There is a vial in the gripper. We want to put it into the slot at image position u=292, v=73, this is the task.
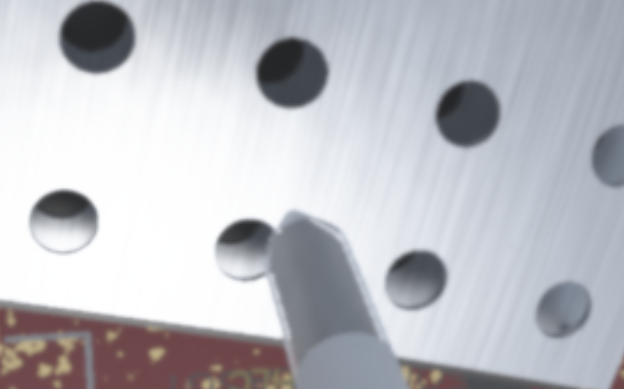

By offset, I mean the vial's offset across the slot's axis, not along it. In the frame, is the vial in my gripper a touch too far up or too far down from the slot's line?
down

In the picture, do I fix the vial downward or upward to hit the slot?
Fix it upward in the picture.

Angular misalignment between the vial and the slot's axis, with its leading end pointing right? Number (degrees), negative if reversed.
1.4

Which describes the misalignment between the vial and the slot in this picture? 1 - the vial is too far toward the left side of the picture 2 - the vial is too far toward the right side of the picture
1

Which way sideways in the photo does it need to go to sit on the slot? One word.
right

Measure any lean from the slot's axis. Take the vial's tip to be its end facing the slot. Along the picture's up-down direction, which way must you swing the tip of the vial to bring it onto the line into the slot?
Downward

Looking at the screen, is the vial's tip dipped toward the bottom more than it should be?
No
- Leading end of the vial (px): (292, 218)
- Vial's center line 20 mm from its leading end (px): (315, 280)
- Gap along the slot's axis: 41.2 mm
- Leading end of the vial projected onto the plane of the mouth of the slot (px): (250, 147)
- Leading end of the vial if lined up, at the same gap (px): (345, 129)
